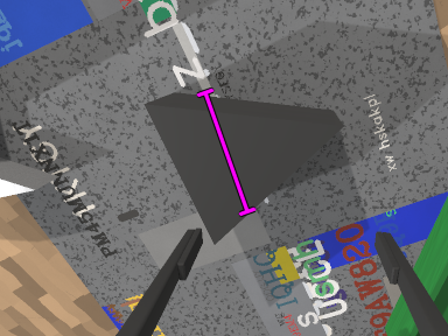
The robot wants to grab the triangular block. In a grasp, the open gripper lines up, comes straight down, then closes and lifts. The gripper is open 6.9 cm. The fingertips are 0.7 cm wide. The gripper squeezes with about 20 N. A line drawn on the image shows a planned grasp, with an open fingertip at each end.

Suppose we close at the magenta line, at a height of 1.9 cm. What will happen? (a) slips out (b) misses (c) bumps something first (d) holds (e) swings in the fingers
d
